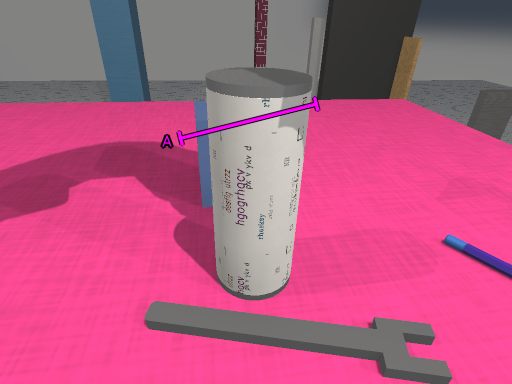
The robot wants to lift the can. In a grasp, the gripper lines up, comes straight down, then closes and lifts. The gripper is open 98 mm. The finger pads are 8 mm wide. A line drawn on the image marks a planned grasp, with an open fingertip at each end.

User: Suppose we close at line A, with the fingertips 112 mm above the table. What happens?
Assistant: It's held firmly, and lifts cleanly.
